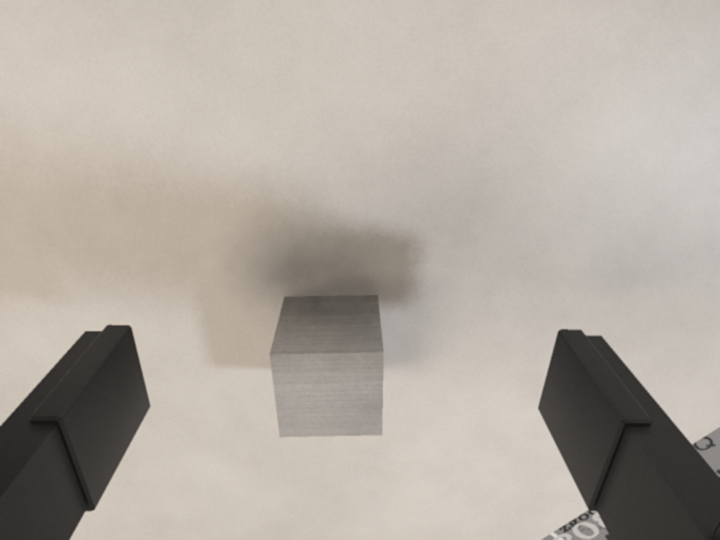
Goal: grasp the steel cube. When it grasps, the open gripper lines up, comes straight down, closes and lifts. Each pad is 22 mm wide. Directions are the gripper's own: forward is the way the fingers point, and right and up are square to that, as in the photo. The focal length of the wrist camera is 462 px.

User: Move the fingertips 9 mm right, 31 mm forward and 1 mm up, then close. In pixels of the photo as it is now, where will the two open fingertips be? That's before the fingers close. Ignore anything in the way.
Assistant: (213, 300) and (538, 304)

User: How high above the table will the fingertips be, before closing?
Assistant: 13 mm

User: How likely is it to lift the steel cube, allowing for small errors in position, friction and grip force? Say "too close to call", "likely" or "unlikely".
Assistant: too close to call
